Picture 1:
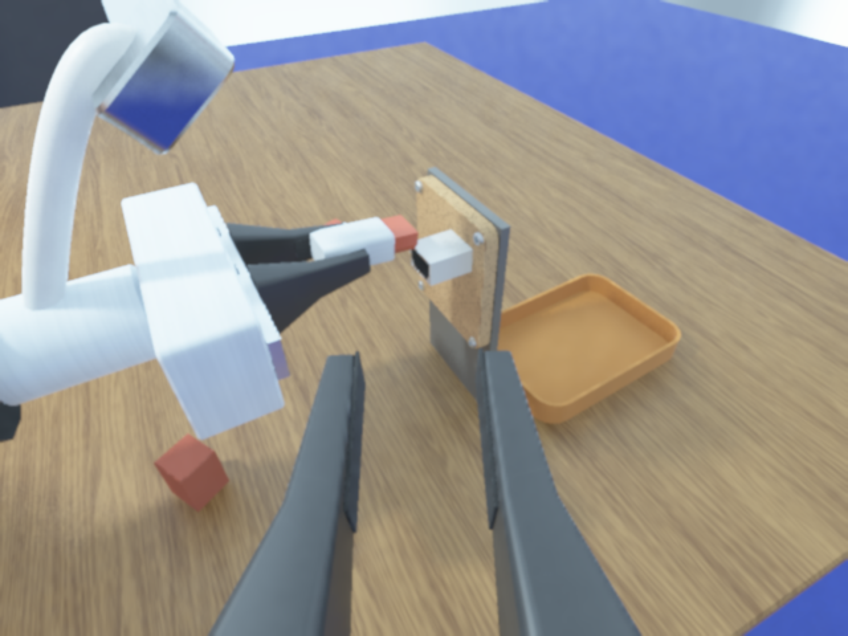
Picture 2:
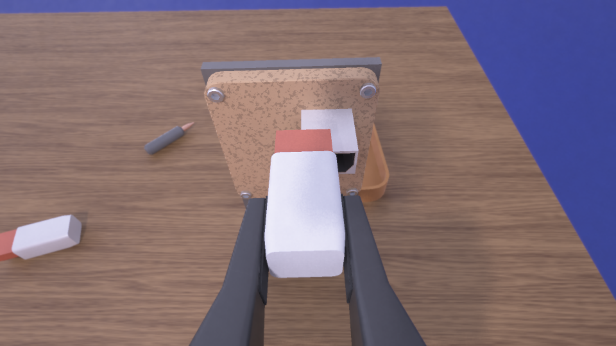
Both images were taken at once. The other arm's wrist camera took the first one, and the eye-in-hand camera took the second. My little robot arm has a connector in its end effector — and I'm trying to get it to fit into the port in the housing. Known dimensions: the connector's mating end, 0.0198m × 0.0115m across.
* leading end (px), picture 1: (409, 233)
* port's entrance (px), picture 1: (420, 264)
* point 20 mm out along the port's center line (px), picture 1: (386, 275)
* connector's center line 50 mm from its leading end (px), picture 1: (319, 254)
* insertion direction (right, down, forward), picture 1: [0.88, -0.33, 0.35]
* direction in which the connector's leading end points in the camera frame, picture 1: [0.88, -0.27, 0.40]
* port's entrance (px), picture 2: (329, 163)
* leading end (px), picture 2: (303, 141)
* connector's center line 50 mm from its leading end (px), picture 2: (305, 262)
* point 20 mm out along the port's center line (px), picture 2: (332, 203)
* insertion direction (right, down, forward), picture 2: [-0.02, -0.78, 0.62]
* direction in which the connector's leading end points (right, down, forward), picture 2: [-0.02, -0.73, 0.68]
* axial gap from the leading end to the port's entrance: 0.6 mm
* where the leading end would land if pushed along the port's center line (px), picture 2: (303, 140)
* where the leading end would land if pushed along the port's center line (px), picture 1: (410, 232)
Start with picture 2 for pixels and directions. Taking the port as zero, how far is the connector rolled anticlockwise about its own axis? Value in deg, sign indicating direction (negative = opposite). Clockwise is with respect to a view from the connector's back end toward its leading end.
0
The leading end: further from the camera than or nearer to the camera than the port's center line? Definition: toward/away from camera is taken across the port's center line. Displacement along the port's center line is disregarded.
nearer
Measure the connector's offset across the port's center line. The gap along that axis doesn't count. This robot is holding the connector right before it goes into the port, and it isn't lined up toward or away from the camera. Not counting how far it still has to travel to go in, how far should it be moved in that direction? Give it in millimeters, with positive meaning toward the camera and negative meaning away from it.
-14.4 mm
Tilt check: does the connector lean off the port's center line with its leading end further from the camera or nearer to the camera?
further
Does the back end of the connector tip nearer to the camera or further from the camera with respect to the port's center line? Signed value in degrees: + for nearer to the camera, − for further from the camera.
+4
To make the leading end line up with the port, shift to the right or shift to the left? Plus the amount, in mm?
right, 9.6 mm
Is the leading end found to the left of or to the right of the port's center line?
left
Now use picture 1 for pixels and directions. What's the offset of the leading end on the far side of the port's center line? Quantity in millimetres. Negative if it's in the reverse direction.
-0.4
